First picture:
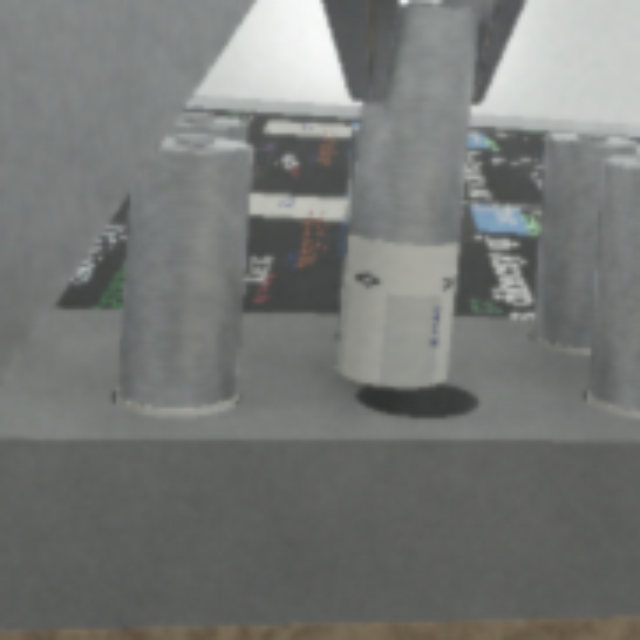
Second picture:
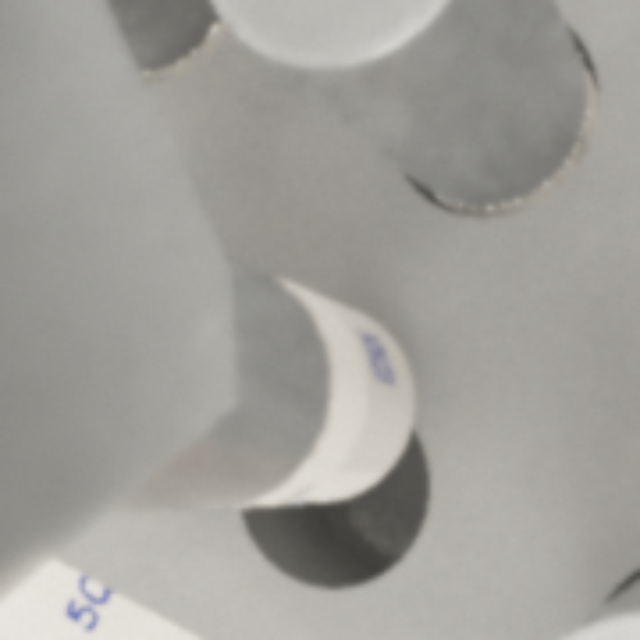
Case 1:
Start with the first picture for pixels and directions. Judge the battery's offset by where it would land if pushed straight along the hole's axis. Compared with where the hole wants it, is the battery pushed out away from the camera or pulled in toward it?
Pushed out
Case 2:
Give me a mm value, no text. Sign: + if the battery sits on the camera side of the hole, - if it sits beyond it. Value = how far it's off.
-7.3
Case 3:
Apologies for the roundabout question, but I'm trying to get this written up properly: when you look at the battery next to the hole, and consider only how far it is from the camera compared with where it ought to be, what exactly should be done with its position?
Move it closer to the camera
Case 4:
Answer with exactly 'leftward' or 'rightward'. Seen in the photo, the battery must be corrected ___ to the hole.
rightward
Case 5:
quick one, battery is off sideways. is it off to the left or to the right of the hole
to the left
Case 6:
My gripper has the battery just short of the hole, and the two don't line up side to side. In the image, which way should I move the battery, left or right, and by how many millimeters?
Right, 5.2 mm
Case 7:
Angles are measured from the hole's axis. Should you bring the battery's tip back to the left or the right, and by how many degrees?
The right, 1.7°
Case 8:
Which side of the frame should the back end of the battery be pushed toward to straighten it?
Left
